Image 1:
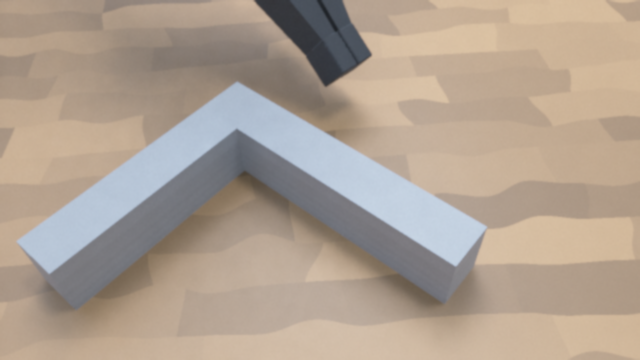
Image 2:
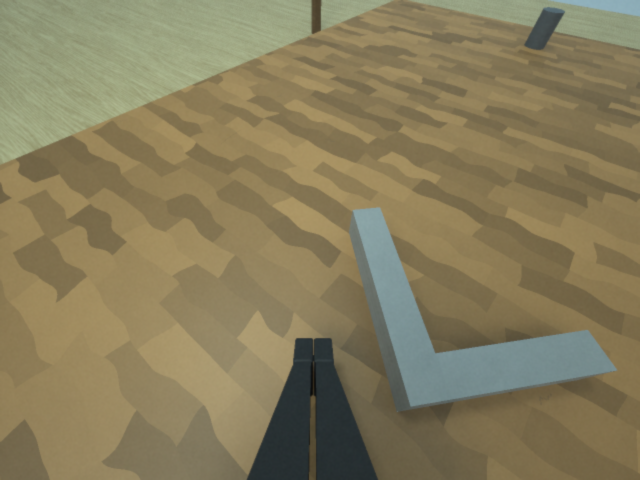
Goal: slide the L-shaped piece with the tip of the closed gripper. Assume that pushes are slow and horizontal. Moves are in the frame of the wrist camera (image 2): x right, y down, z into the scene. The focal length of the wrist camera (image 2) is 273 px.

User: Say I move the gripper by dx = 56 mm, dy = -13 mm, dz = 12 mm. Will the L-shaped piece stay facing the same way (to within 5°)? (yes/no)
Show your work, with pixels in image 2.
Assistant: The push goes from (313, 354) to (428, 317).
In image 2, it goes mostly right.
The center of mass is at (433, 321). Projected to the push's height, it's at (438, 316).
The push's line passes through the center of mass.
Pushing right, through the center of mass, slides it with almost no turn.
Answer: yes

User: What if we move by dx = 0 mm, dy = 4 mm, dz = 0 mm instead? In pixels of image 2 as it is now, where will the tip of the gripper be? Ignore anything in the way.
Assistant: (313, 362)

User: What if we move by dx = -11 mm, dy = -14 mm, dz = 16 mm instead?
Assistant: (293, 313)

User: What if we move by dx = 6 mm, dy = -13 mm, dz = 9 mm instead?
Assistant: (325, 319)

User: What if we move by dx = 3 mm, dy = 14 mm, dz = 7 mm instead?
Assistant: (321, 377)
